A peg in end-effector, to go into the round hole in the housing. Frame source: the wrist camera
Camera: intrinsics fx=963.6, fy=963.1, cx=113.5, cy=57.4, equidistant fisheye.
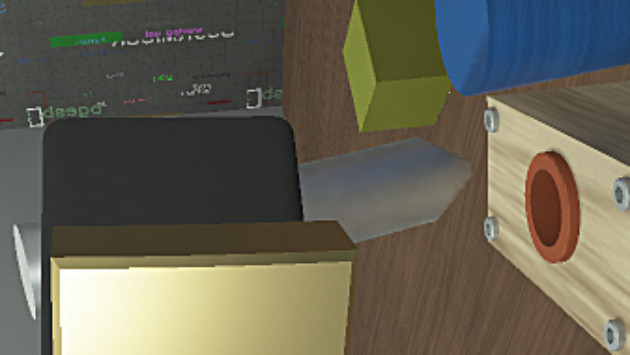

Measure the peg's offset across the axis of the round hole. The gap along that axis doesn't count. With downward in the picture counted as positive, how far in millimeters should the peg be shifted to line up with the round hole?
+11.0 mm
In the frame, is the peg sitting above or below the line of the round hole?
Above
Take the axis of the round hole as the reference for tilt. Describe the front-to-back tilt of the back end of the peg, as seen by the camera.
Leaning toward the camera
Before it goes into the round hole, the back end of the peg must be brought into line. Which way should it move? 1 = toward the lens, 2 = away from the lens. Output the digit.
2
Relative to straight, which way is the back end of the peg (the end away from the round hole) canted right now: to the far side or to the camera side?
Camera side
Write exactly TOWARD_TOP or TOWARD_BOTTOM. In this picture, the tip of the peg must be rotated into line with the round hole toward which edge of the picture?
TOWARD_BOTTOM
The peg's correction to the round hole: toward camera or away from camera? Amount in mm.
Away from camera, 12.2 mm.
